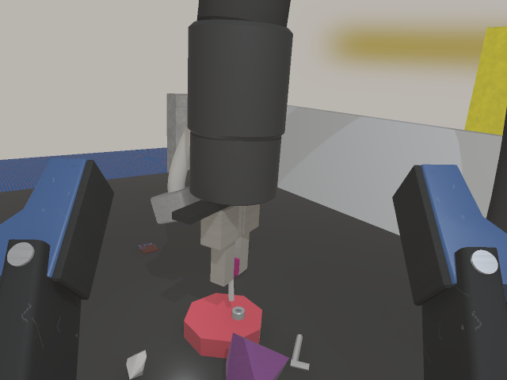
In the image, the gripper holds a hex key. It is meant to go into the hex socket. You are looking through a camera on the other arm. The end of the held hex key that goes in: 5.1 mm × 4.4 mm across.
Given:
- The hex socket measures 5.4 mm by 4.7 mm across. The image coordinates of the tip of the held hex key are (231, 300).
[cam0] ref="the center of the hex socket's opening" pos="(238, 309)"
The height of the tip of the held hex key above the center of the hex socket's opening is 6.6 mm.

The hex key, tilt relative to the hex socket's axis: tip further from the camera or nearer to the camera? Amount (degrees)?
Nearer, 5 deg

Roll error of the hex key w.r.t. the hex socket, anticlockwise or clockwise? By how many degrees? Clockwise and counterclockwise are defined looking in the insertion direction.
Can't tell exactly from this view: somewhere between 28 deg clockwise and 36 deg anticlockwise. A closer look or another angle would help.

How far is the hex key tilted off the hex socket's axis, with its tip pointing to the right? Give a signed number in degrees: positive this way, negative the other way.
+4

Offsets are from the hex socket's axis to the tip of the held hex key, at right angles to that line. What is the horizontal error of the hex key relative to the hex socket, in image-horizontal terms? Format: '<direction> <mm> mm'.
left 7 mm

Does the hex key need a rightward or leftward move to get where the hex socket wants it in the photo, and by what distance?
Rightward, 7 mm

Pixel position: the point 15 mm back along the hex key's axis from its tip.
(231, 283)

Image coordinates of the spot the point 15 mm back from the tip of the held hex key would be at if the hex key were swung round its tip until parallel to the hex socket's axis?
(232, 284)

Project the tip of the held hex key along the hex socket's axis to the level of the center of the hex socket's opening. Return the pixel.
(231, 306)
